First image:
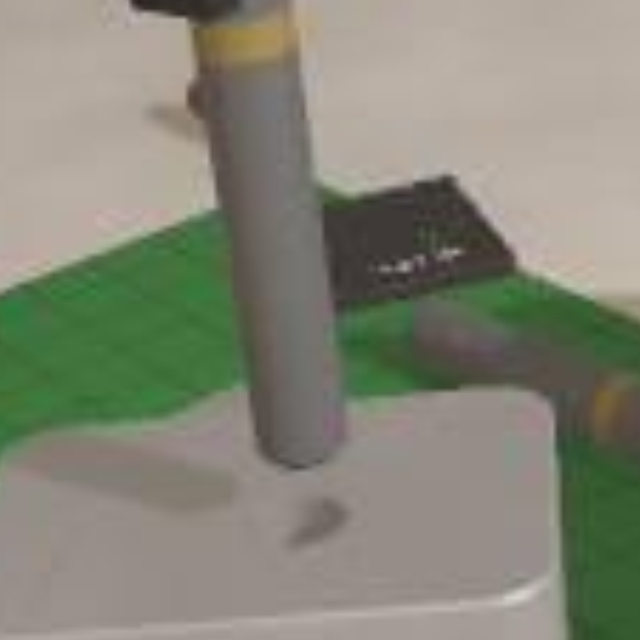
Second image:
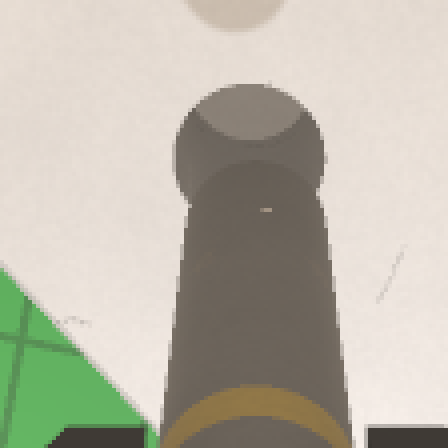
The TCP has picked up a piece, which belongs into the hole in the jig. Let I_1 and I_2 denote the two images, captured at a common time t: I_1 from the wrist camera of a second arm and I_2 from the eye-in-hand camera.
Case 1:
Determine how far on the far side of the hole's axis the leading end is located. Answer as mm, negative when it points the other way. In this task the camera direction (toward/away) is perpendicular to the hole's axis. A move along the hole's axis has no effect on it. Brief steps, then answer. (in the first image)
The first image: leading end at (304, 451), hole at (295, 520)
The second image: leading end at (256, 225), hole at (249, 159)
Let g be the gap along the axis, d the offset away from the first image's camera, and s the offset to the right in the first image
s ≈ 2.5 mm
In the first image it looks 9.0 mm out along the axis: 0.88 g + 0.48 d = 9.0
In the second image it looks 5.8 mm out along the axis: 0.25 g - 0.73 d + 0.63 s = 5.8
Solving: g = 11.3 mm, d = -1.9 mm
So: -1.9

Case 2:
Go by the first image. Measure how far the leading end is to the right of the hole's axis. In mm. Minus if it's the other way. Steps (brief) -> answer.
Leading end at (304, 451), hole at (295, 520)
Gap along the axis ≈ 11.2 mm
Pushed straight in, it lands at (314, 524)
Its miss has a component of 18.2 px to the right
Scale that way ≈ 7.2 px/mm
Offset = 18.2 / 7.2 = 2.5 mm
So: 2.5

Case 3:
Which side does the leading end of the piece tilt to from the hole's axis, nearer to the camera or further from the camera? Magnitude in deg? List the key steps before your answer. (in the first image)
Leading end at (304, 451)
50 mm back along its center line: (250, 83)
If it were straight, that would be at (251, 84)
The difference has a component of 0.2 px further from the camera
At about 2.7 px/mm, that's 0.2 / 2.7 = 0.1 mm
Its back end leans asin(0.1 / 50) = 0° that way
So: 0°
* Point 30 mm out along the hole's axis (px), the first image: (265, 319)
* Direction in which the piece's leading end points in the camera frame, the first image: [0.16, 0.78, 0.61]
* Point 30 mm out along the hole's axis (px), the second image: (248, 257)
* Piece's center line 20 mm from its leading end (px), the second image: (256, 298)
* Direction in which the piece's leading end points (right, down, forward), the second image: [0.00, -0.44, 0.90]
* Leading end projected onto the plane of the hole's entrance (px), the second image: (255, 191)
